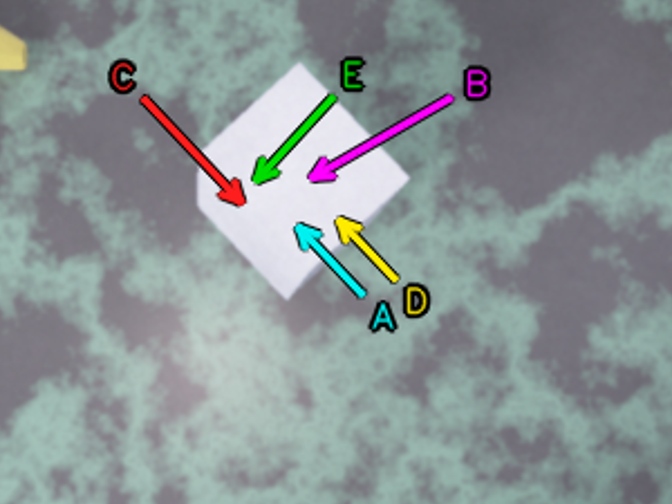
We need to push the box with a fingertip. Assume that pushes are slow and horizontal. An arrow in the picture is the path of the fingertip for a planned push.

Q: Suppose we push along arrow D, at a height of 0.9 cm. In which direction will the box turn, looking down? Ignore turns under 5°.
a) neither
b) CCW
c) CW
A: b
